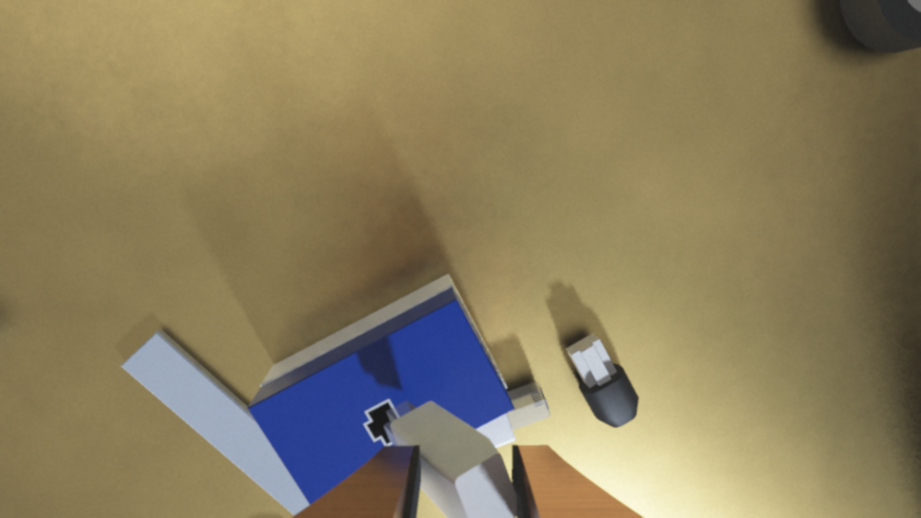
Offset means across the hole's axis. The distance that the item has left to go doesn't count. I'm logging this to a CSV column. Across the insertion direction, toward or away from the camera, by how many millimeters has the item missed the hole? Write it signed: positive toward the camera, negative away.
3.8

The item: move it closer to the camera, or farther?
Farther

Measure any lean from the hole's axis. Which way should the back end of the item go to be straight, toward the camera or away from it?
Away from the camera, by 11°.

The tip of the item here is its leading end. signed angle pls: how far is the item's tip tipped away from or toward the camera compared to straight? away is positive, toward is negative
+11°

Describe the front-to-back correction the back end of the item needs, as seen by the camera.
Leaning away from the camera

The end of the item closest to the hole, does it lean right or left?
It leans left.

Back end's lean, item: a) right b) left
a

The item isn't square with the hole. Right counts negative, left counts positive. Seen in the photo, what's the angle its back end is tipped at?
-19°

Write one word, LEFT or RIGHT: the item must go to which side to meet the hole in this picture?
LEFT

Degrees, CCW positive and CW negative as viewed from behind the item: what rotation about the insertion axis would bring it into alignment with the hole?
8°

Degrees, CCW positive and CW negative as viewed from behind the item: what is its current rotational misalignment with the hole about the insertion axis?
-8°

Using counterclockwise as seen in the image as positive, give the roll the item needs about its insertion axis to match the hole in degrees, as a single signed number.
8
